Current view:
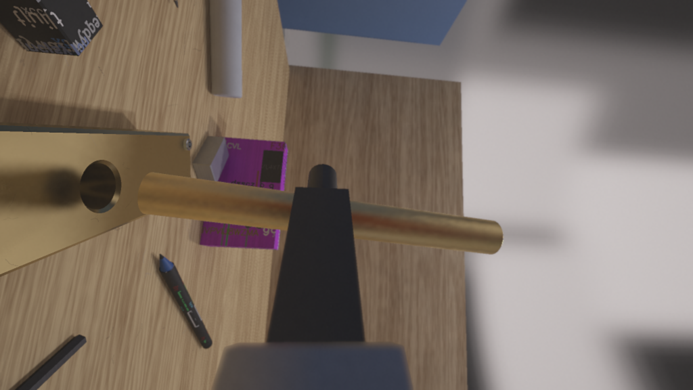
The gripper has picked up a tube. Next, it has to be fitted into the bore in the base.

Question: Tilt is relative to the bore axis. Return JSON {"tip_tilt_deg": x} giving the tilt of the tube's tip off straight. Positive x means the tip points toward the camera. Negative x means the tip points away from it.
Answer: {"tip_tilt_deg": 6}

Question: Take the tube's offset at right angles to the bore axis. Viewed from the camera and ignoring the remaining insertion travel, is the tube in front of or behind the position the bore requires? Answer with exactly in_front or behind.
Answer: behind

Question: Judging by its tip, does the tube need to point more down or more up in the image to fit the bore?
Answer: down

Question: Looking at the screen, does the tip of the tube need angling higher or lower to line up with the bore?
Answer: Lower

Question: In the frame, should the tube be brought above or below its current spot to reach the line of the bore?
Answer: Above

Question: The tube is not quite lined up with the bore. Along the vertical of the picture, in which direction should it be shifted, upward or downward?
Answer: Upward

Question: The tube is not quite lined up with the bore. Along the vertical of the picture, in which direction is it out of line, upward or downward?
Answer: Downward
